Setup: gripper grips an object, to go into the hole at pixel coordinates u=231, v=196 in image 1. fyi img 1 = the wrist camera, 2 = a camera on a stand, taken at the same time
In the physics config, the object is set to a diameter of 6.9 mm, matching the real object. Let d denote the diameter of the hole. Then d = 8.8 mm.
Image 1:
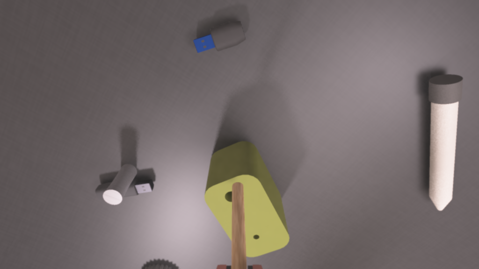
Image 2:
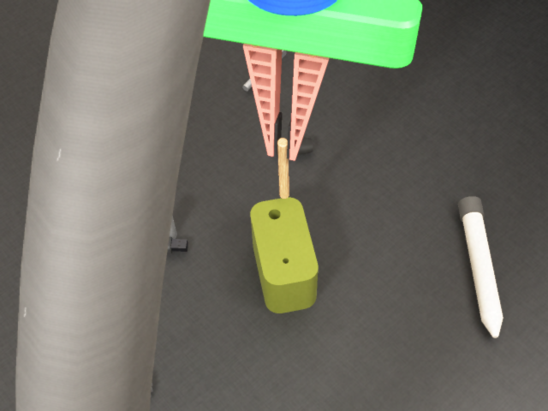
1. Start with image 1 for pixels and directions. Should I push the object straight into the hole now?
Not yet. Swing the object's rear end 5 degrees toward the camera, pivoting on its tip. Move the object 3.7 mm left and 13.9 mm away from the camera. Then push it straight in.
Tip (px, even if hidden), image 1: (237, 185)
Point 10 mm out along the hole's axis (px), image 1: (231, 207)
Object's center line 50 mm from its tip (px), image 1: (238, 260)
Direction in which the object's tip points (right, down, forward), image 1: [-0.02, -0.53, 0.85]
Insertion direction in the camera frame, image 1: [0.00, -0.45, 0.89]
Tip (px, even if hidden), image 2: (284, 194)
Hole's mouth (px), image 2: (274, 214)
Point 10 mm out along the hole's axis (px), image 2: (274, 206)
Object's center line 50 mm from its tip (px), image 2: (283, 159)
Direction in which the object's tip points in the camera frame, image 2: [0.03, 0.47, 0.88]
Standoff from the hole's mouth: 6.9 mm
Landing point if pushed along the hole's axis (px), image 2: (284, 200)
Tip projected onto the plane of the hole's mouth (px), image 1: (237, 179)
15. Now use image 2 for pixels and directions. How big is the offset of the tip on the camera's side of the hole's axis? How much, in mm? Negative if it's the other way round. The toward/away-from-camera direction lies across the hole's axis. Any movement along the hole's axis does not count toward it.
-12.3
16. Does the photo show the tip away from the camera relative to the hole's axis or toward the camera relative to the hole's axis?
Away
